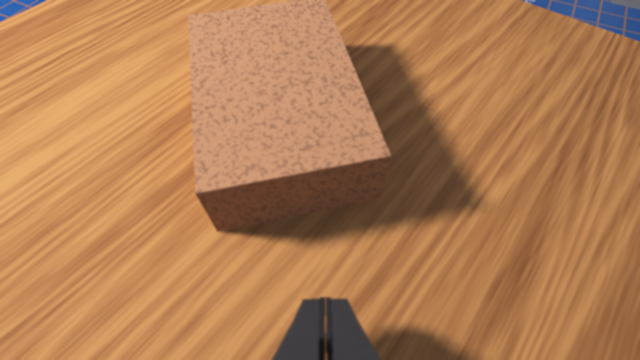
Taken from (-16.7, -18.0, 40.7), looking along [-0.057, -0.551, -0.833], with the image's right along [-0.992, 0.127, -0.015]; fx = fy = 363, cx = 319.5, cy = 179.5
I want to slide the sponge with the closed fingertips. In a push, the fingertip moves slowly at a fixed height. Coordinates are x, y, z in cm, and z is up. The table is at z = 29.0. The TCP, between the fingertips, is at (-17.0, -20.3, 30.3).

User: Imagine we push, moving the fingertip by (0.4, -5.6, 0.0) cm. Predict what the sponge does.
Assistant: It slides along with almost no turn.
